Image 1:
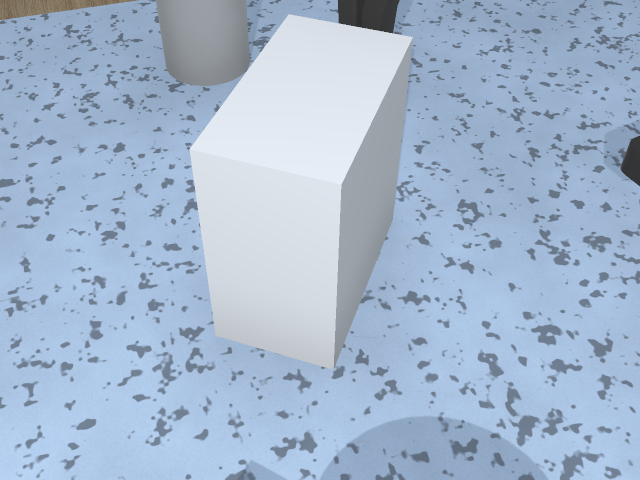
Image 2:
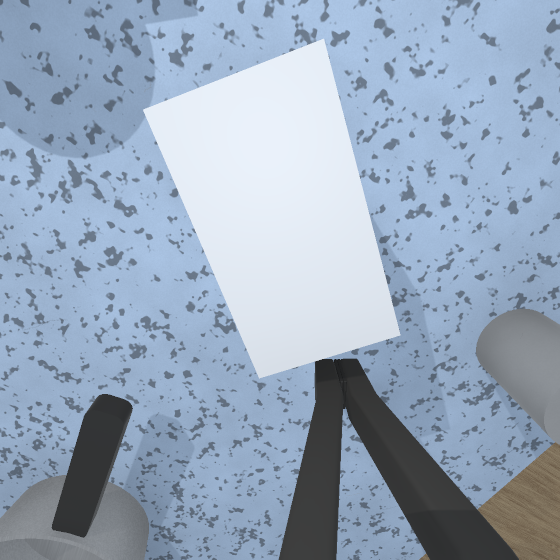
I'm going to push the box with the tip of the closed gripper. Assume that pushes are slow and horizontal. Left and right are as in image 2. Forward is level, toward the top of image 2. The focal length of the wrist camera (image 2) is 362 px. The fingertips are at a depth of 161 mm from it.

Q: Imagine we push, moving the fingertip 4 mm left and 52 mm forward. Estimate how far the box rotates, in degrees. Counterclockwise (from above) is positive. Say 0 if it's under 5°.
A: 6

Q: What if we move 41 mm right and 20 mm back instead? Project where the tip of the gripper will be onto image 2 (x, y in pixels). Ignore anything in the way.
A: (421, 408)

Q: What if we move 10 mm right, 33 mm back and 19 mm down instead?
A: (346, 404)

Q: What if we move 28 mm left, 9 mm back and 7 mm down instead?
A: (273, 380)

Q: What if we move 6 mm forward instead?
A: (337, 359)

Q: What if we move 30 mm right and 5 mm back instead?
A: (402, 381)

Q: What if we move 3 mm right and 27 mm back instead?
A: (340, 420)

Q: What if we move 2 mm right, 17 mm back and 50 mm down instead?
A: (324, 346)

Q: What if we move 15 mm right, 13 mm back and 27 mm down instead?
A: (354, 363)
